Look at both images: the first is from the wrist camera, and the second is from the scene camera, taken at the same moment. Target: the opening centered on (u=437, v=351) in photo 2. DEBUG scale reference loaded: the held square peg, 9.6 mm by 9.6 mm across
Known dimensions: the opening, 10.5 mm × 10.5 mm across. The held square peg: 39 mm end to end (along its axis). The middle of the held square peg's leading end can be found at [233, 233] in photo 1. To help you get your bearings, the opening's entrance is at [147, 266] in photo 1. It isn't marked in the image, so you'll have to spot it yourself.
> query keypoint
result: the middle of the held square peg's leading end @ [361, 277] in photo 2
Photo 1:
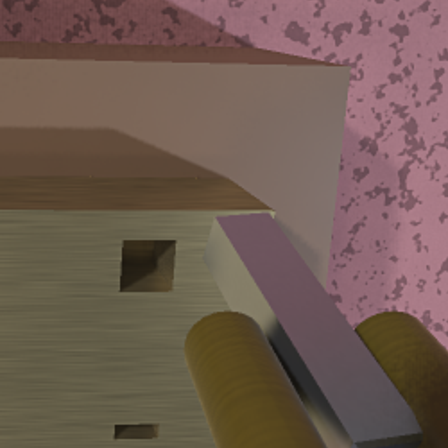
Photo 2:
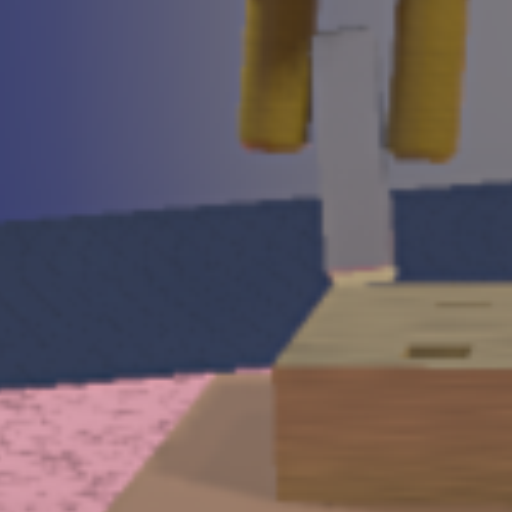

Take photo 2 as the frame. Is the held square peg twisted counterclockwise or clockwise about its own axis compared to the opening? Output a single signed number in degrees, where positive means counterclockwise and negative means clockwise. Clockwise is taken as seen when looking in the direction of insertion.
2
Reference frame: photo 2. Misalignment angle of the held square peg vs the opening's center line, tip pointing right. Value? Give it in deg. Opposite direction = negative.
3
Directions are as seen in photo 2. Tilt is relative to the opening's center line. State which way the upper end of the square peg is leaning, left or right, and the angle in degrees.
Left, 3 degrees
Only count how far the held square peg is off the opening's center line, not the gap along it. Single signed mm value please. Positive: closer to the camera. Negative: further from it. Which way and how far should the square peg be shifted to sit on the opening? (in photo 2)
-10.9
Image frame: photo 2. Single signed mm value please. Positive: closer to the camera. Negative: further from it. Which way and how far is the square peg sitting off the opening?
10.9
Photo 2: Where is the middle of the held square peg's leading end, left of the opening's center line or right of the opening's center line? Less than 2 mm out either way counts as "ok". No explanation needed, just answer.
Left
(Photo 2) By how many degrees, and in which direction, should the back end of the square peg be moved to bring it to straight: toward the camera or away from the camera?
24°, toward the camera
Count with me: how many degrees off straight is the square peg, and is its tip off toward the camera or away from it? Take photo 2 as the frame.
24 degrees, toward the camera.
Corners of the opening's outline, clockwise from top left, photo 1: [122, 240], [176, 240], [172, 291], [119, 291]
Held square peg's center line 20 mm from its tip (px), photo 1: [296, 333]
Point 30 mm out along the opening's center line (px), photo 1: [206, 353]
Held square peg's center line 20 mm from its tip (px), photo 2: [352, 151]
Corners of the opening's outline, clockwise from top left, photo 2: [408, 344], [474, 344], [466, 359], [399, 358]
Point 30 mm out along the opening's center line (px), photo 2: [433, 163]
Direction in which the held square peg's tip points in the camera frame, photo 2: [0.05, 0.98, -0.18]
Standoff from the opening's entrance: 14.4 mm
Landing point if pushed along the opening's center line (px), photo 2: [364, 368]
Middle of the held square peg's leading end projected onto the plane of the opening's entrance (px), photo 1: [202, 204]
